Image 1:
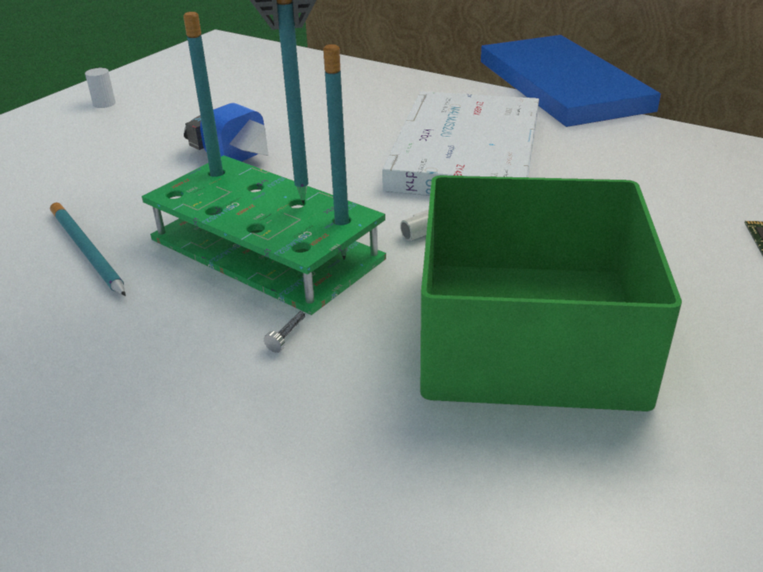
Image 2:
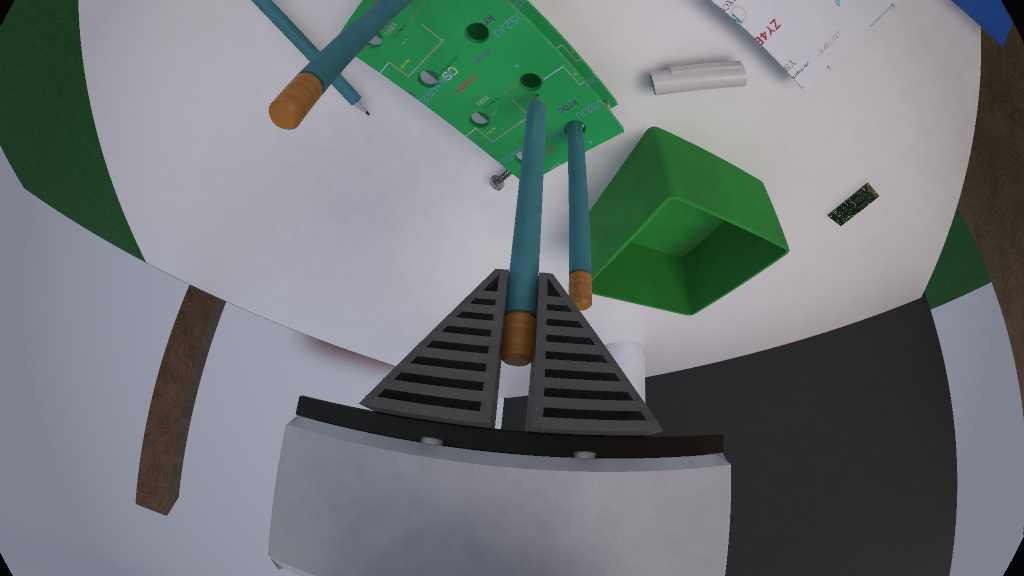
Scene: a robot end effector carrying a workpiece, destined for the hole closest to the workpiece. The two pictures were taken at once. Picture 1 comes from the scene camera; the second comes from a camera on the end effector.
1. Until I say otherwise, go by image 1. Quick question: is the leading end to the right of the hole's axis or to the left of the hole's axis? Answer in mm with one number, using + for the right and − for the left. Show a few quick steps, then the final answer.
Leading end at (303, 204), hole at (296, 203)
Gap along the axis ≈ 1.9 mm
Pushed straight in, it lands at (303, 206)
Its miss has a component of 6.4 px to the right
Scale that way ≈ 1.58 px/mm
Offset = 6.4 / 1.58 = 4.1 mm
Final answer: 4.1
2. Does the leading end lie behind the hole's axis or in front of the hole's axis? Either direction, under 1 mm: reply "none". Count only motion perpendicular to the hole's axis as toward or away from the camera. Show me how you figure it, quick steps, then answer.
Image 1: leading end at (303, 204), hole at (296, 203)
Image 2: leading end at (537, 94), hole at (530, 83)
Let g be the gap along the axis, d the offset away from image 1's camera, and s the offset to the right in image 1
s ≈ 4.0 mm
In image 1 it looks -1.0 mm out along the axis: 0.87 g + 0.48 d = -1.0
In image 2 it looks 5.6 mm out along the axis: 0.48 g - 0.88 d - 0.02 s = 5.6
Solving: g = 1.9 mm, d = -5.4 mm
Final answer: In front
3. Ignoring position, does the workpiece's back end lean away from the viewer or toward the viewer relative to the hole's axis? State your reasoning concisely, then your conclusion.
Leading end at (303, 204)
50 mm back along its center line: (296, 129)
If it were straight, that would be at (296, 130)
The difference has a component of 1.3 px away from the viewer
At about 0.69 px/mm, that's 1.3 / 0.69 = 1.9 mm
Its back end leans asin(1.9 / 50) = 2° that way, so its leading end points toward the viewer
Final answer: Away
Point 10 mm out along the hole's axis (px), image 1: (295, 189)
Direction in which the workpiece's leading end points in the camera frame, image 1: [0.03, 0.83, 0.55]
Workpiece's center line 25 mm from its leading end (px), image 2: (535, 119)
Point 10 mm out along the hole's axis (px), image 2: (529, 92)
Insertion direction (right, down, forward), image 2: [0.09, -0.88, 0.47]
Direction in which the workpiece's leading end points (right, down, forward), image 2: [0.09, -0.86, 0.50]
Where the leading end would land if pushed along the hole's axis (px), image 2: (537, 92)
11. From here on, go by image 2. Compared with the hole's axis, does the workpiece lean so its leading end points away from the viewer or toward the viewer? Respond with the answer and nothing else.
Away
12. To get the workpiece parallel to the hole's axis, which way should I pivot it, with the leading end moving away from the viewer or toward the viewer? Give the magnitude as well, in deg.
Toward, 2°
